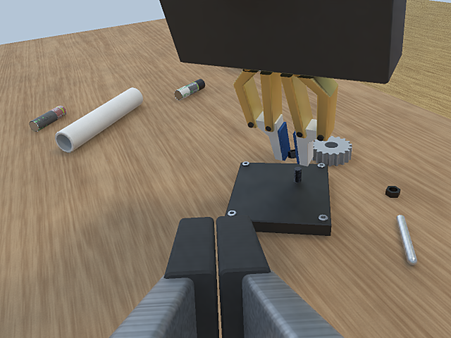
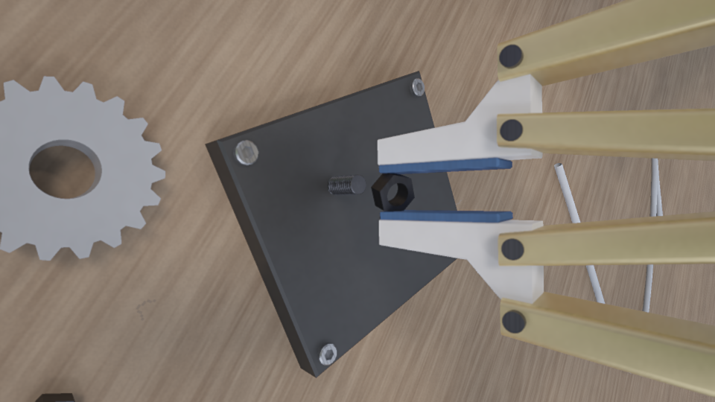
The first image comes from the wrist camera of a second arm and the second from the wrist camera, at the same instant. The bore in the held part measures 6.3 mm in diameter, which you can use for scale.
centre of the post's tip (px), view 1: [297, 168]
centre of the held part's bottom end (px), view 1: [295, 156]
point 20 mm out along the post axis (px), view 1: [298, 146]
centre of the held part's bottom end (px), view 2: [387, 189]
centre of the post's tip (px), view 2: [358, 184]
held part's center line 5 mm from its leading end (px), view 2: [397, 194]
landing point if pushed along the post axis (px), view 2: [361, 190]
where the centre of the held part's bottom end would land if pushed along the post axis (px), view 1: [295, 168]
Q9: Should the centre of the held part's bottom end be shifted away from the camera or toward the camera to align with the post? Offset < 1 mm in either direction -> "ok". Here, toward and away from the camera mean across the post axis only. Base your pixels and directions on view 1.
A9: ok
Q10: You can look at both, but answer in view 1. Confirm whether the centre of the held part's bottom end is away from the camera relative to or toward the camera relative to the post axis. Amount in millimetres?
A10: 0 mm
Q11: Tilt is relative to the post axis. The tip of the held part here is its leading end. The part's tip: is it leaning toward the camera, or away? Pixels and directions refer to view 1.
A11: toward
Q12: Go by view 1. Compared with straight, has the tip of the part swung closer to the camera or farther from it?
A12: closer
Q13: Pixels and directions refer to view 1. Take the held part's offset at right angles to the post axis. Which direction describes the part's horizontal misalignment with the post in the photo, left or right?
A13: Left
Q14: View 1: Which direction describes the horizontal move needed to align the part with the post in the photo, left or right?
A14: Right
